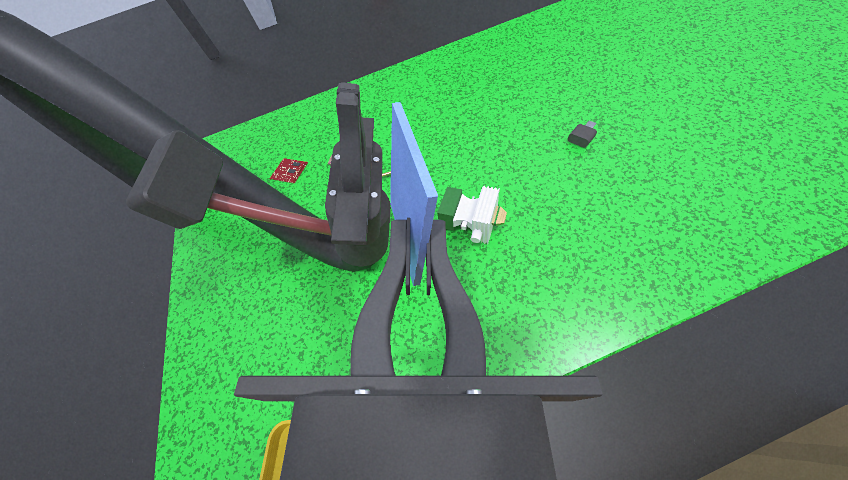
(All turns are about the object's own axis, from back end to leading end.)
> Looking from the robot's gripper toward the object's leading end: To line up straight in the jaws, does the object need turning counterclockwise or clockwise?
Counterclockwise

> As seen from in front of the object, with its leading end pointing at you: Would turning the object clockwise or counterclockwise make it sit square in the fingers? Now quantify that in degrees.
Clockwise, 5 degrees
